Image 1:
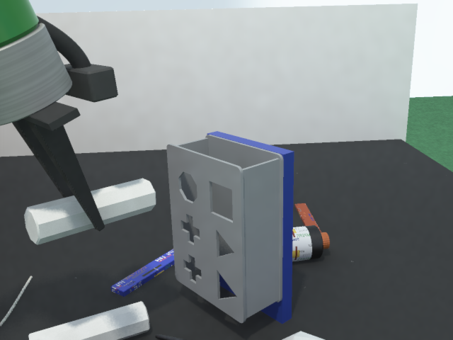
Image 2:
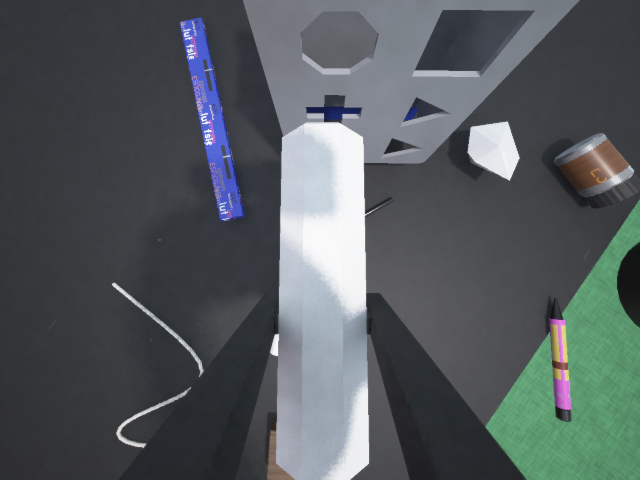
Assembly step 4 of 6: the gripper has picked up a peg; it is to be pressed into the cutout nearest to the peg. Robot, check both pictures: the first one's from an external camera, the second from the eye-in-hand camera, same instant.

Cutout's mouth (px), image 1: (187, 187)
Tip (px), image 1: (148, 194)
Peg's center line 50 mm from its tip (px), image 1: (98, 207)
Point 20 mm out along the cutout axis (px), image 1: (170, 192)
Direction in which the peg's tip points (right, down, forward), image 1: [0.75, -0.20, 0.64]
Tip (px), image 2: (322, 142)
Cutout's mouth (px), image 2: (338, 47)
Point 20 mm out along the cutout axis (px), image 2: (338, 95)
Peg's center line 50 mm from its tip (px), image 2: (322, 277)
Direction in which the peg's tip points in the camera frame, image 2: [0.00, -0.99, 0.11]
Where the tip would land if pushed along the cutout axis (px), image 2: (323, 40)
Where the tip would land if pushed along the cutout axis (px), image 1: (183, 183)
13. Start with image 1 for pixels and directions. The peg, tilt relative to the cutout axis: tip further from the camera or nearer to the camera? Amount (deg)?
Further, 1°
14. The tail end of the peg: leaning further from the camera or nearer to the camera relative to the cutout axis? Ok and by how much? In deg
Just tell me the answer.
Nearer, 1°
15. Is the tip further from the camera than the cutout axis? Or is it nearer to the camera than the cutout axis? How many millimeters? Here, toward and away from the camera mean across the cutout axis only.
Further, 4.2 mm
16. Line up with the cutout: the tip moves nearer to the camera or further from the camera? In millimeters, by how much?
Nearer, 4.2 mm
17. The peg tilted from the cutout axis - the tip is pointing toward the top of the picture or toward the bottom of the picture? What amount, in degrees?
Down, 1°
